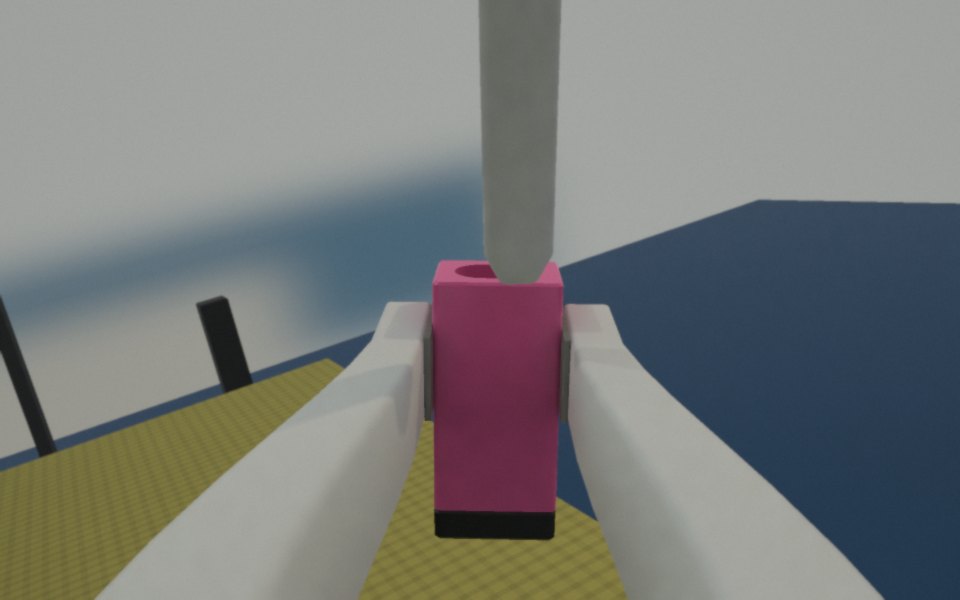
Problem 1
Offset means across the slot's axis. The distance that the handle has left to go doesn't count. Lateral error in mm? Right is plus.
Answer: 2.9 mm
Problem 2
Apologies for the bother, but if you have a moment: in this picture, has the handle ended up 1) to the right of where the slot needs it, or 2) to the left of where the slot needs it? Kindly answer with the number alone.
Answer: 1
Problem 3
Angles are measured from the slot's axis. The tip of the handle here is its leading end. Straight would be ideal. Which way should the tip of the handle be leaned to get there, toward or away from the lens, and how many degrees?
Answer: Toward the lens, 19°
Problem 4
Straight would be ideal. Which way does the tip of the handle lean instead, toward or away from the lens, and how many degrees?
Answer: Away from the lens, 19°
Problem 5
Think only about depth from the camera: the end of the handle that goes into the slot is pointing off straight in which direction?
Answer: Away from the camera
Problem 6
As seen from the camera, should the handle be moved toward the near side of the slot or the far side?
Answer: far
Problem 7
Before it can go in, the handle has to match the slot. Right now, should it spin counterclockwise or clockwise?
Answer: clockwise
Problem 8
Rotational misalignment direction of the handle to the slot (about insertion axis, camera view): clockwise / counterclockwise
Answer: counterclockwise
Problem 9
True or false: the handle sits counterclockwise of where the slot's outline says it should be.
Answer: True.
